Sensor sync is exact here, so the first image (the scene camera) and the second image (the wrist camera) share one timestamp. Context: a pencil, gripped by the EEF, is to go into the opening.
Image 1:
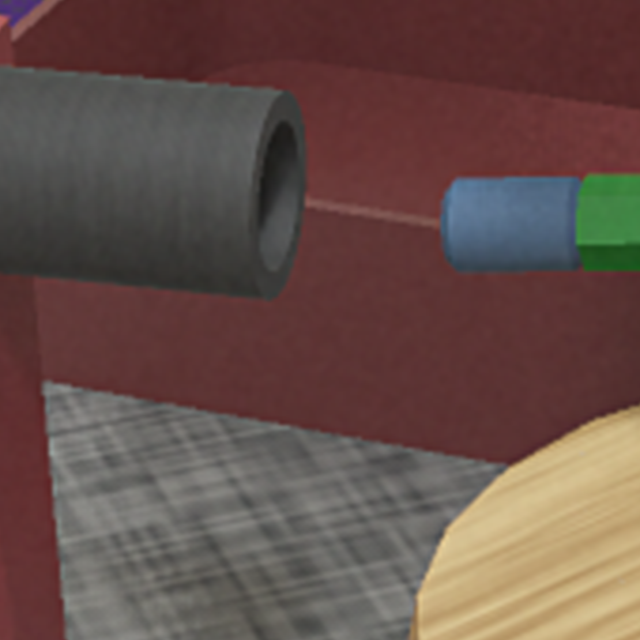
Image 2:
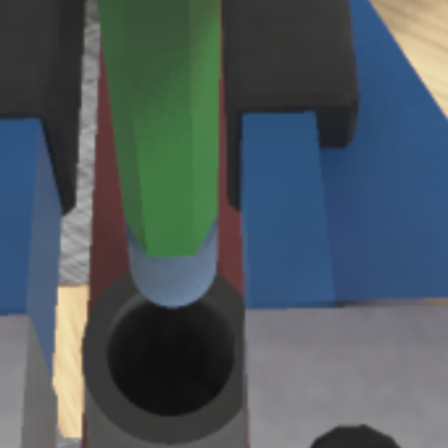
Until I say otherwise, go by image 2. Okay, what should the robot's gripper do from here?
Tilt the pencil's back end 6 degrees to the far side, pivoting on its leading end. Then slide it straight in.
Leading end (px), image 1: [449, 226]
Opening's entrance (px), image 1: [278, 196]
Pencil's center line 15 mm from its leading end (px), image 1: [587, 223]
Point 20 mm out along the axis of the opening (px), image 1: [458, 212]
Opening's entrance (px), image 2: [170, 347]
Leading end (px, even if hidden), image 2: [173, 264]
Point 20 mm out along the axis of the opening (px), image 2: [173, 274]
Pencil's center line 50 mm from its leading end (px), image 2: [162, 57]
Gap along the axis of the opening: 19.0 mm
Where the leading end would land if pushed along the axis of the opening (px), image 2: [171, 334]
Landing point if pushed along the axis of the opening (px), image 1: [279, 210]
